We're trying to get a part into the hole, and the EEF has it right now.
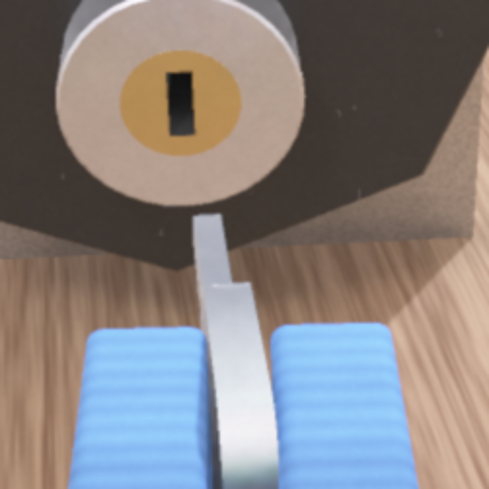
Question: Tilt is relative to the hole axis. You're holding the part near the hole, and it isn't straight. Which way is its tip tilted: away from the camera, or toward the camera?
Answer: away
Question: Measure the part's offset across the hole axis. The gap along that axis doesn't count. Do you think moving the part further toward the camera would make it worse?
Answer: Yes
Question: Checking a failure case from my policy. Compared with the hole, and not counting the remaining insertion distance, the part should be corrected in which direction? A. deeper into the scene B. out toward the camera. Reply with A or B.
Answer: A
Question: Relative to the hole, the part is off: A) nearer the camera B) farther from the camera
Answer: A
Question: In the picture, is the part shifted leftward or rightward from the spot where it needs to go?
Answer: It's shifted rightward.
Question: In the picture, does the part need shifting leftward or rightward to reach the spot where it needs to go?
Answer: It needs shifting leftward.
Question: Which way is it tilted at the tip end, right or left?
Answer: left
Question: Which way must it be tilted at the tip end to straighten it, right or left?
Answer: right
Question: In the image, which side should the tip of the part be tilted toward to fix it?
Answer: Right
